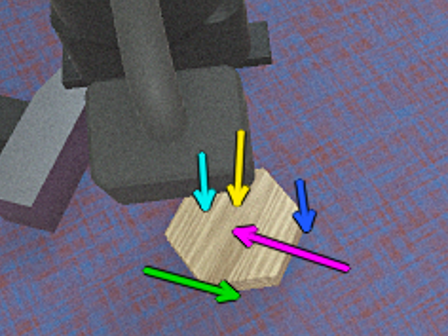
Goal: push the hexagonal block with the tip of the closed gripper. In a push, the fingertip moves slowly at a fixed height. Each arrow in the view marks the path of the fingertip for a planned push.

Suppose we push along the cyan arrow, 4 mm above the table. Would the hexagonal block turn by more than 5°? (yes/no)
yes
